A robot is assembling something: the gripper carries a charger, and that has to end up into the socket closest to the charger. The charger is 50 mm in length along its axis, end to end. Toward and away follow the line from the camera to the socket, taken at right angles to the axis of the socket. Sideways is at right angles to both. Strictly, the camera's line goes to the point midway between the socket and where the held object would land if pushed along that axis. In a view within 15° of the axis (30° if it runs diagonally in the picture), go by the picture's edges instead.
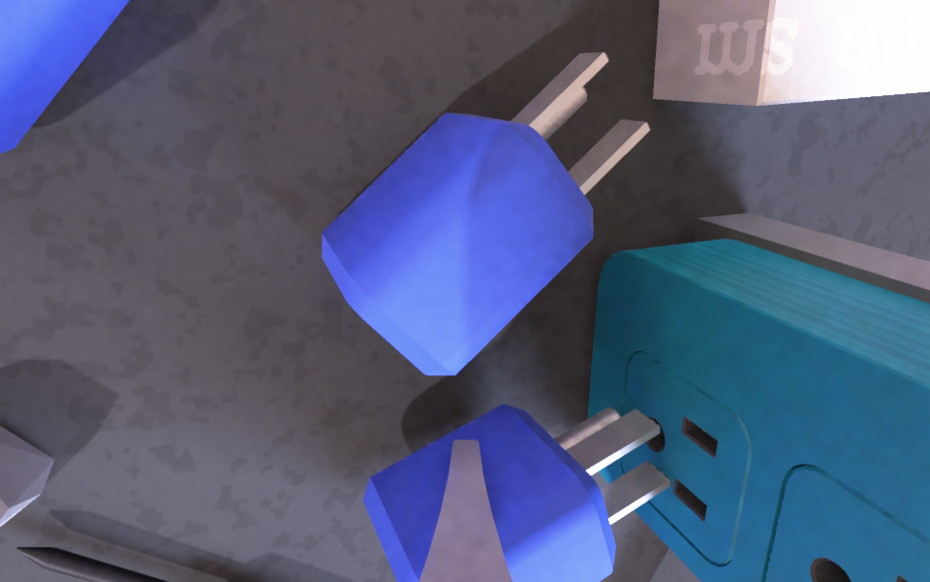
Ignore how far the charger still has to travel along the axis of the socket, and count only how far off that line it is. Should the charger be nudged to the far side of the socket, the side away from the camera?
No
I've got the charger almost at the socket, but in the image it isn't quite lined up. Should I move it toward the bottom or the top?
bottom
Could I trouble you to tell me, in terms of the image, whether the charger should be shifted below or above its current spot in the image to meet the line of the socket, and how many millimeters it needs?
Below, 5 mm
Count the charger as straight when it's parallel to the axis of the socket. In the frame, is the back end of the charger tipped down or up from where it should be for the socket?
down
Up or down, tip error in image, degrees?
Up 15.4°
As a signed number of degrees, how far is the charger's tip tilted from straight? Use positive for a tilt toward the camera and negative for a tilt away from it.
+9.9°
